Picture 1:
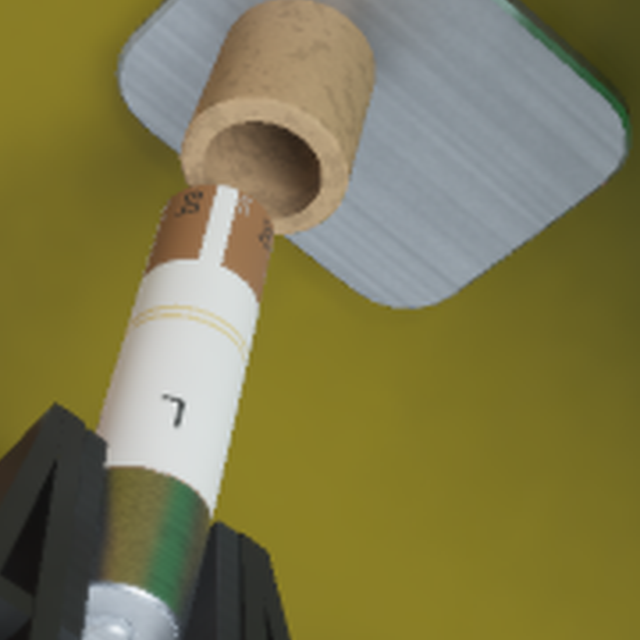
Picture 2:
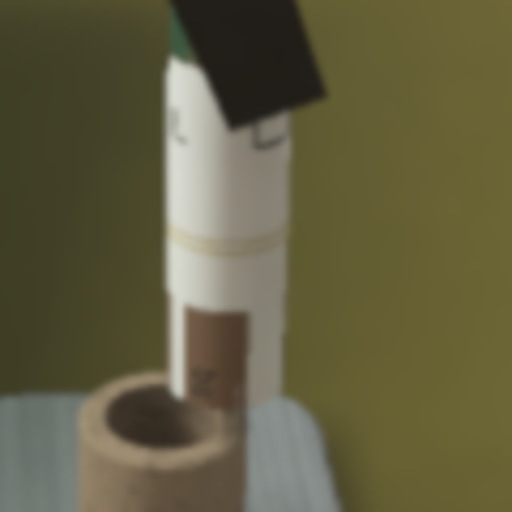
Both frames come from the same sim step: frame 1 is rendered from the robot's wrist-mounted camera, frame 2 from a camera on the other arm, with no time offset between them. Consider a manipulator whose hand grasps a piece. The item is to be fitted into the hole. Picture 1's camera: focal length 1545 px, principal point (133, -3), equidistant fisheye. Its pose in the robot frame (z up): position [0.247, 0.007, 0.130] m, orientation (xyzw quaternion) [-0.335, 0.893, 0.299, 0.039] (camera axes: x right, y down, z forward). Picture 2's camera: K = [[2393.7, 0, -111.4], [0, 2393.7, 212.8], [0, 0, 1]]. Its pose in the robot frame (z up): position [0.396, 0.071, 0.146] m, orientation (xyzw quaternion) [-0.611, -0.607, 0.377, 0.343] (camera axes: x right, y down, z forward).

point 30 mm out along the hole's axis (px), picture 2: (167, 128)
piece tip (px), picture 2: (225, 385)
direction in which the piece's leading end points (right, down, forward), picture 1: [0.21, -0.55, 0.81]
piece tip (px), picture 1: (218, 225)
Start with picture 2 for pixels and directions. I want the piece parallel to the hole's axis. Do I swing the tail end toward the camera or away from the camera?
toward
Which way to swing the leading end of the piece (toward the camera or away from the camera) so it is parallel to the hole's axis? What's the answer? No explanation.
away
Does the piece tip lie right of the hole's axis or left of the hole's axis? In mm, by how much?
right, 5.6 mm
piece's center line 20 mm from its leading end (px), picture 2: (228, 187)
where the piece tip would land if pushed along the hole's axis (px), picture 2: (224, 414)
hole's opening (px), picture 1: (262, 170)
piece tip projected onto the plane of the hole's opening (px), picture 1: (226, 204)
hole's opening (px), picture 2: (163, 416)
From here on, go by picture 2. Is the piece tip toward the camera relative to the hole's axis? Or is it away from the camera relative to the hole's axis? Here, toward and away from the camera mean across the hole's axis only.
away
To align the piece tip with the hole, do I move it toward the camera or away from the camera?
toward
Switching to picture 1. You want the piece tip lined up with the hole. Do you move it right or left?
right
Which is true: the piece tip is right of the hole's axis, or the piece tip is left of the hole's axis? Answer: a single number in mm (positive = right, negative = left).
-2.2
